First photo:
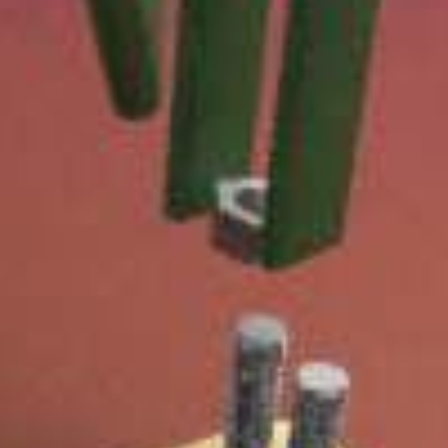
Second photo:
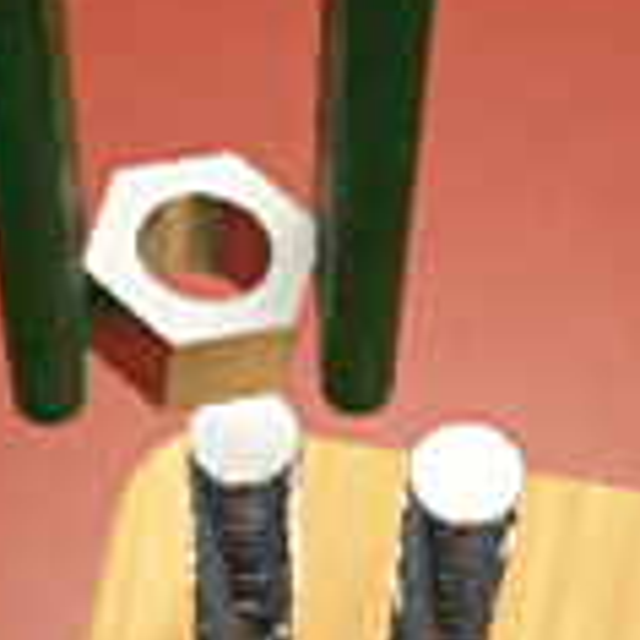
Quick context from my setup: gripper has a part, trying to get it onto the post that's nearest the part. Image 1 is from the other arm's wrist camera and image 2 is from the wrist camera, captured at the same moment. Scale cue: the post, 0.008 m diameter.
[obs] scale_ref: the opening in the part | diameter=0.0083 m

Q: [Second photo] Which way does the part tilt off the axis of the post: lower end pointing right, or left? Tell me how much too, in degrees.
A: Left, 7°
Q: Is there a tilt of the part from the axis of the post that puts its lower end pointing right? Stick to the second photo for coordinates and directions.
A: No
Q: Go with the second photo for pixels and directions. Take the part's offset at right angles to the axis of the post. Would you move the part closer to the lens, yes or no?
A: No
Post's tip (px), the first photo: (261, 327)
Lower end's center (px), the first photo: (250, 243)
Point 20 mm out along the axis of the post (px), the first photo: (275, 207)
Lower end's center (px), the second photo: (192, 324)
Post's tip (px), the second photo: (243, 435)
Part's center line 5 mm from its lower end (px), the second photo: (201, 268)
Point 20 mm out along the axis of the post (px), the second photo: (244, 240)
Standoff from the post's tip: 13 mm
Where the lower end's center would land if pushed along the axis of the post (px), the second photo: (195, 445)
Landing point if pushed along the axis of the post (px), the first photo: (242, 320)
